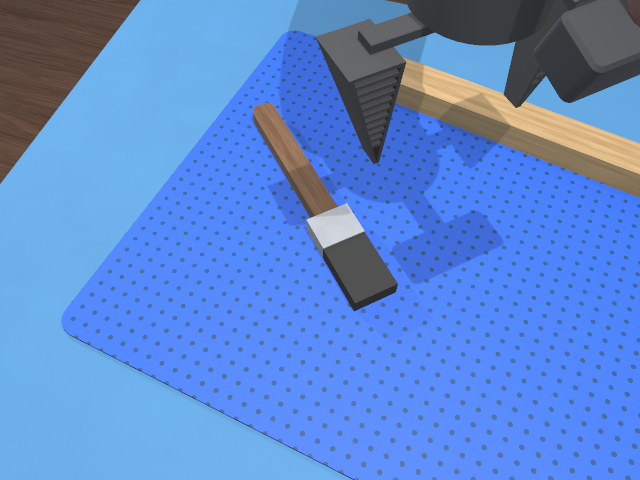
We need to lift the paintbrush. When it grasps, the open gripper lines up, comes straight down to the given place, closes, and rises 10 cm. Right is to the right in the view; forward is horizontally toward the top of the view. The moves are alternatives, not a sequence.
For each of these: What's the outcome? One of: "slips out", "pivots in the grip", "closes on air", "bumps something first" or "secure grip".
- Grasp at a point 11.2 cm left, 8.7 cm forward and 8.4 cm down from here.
secure grip
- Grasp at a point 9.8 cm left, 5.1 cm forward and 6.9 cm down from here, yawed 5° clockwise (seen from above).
closes on air
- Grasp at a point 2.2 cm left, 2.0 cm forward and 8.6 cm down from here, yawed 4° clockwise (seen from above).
bumps something first
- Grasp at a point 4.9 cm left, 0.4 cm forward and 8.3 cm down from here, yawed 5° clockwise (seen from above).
secure grip
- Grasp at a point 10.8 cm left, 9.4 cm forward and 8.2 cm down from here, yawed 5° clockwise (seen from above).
secure grip
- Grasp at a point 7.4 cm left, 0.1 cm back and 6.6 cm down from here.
closes on air
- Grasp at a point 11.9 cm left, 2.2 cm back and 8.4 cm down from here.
bumps something first
